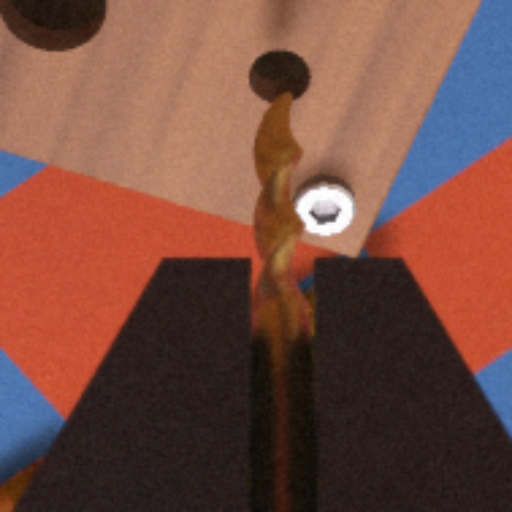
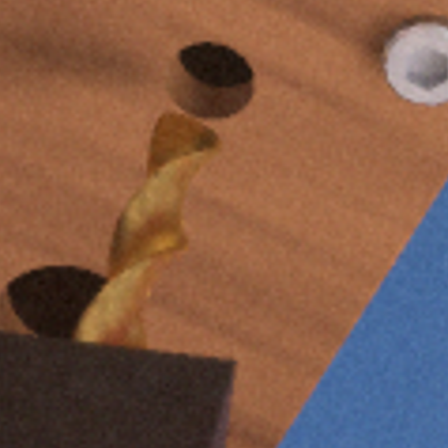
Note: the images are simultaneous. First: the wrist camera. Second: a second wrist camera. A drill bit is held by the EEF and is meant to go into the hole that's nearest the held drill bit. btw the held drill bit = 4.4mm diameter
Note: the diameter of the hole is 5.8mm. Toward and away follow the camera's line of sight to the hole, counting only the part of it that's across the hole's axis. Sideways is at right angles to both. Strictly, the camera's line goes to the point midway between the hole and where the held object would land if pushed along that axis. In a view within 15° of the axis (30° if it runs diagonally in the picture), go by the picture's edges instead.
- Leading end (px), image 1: [278, 111]
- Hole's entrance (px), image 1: [279, 77]
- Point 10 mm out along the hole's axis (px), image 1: [279, 134]
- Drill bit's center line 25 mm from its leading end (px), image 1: [280, 278]
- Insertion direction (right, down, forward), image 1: [0.00, -0.53, 0.85]
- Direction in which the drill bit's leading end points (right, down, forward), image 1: [-0.01, -0.53, 0.85]
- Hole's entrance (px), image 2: [209, 81]
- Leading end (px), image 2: [190, 132]
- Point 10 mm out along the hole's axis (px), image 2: [179, 164]
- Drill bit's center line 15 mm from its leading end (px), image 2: [140, 269]
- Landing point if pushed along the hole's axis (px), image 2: [209, 82]
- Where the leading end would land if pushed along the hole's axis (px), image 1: [278, 76]

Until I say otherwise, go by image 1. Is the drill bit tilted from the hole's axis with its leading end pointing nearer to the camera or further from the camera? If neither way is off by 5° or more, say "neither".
neither
